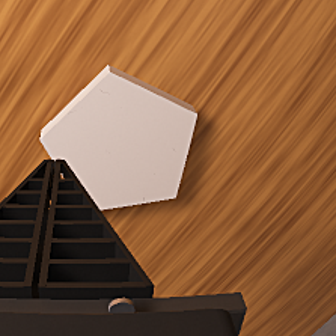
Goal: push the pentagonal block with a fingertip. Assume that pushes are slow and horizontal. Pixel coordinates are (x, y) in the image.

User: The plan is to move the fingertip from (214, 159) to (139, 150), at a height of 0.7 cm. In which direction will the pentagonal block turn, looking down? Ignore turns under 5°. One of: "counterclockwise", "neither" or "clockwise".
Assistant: neither
